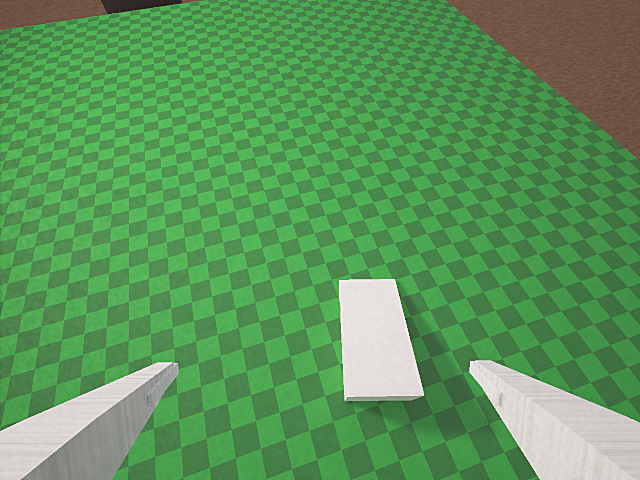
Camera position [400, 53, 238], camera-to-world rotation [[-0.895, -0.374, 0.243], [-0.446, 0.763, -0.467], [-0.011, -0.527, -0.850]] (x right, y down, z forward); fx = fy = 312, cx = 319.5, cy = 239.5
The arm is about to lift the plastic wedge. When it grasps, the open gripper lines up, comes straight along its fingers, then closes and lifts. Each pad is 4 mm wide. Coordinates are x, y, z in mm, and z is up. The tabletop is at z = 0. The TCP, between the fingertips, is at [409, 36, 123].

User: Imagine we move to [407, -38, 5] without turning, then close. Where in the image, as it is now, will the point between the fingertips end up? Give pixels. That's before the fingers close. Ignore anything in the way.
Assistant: [367, 305]

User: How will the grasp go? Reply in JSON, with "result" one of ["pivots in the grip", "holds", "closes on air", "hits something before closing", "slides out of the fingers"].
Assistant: {"result": "holds"}

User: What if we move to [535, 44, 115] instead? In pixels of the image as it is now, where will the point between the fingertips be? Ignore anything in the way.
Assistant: [66, 257]

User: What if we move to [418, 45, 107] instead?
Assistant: [291, 386]

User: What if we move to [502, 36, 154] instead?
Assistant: [73, 220]

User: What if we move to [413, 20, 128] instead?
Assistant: [331, 317]

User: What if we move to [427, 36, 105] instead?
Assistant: [284, 354]

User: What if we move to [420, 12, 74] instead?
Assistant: [324, 331]

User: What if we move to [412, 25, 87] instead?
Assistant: [328, 356]

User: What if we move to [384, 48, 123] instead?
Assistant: [377, 443]
